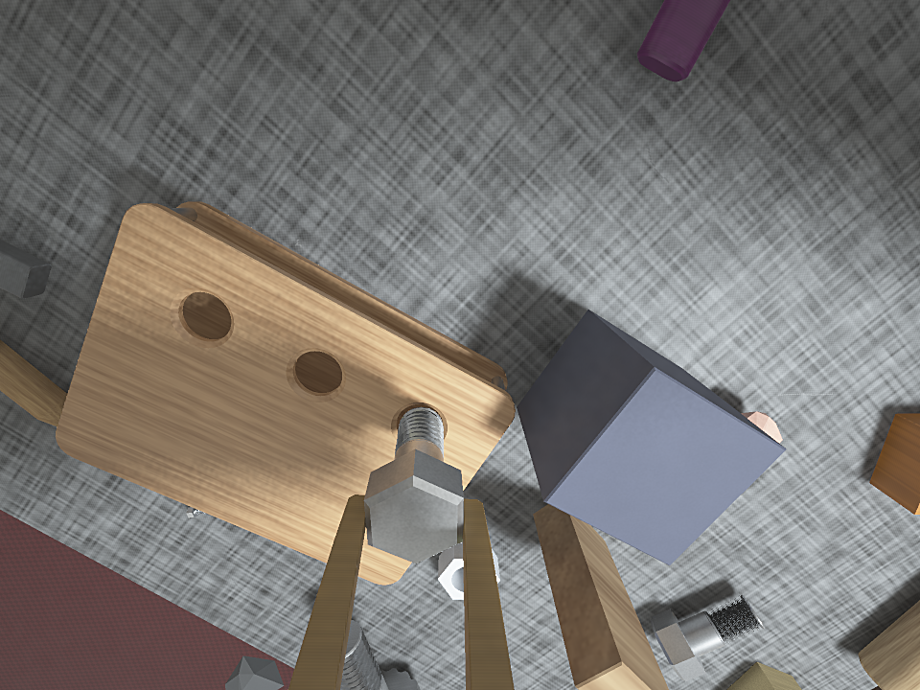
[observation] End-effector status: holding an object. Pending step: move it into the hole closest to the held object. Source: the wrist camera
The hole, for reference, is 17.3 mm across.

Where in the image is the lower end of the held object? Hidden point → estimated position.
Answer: (421, 425)

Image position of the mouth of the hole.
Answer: (419, 427)

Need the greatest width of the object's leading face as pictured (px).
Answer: 40

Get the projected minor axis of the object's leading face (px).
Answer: 35

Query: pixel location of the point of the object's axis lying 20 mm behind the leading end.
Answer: (419, 459)

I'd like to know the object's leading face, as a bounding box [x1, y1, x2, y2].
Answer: [401, 407, 441, 442]

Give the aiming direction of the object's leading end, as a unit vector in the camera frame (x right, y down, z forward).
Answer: [-0.05, -0.35, 0.93]

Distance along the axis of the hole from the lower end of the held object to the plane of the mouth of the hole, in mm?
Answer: 2 mm

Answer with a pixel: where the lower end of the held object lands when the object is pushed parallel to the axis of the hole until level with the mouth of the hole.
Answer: (421, 422)

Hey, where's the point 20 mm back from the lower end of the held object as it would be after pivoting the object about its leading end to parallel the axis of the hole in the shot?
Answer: (416, 458)

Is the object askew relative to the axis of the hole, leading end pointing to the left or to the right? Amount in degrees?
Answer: 2.2 deg left

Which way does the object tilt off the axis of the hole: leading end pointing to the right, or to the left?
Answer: left

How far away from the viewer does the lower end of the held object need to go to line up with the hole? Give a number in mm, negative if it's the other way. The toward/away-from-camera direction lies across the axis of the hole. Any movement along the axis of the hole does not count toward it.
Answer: +2

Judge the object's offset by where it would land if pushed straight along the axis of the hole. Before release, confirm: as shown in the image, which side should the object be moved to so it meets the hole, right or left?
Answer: Left

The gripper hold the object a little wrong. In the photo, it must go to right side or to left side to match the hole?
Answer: Left side
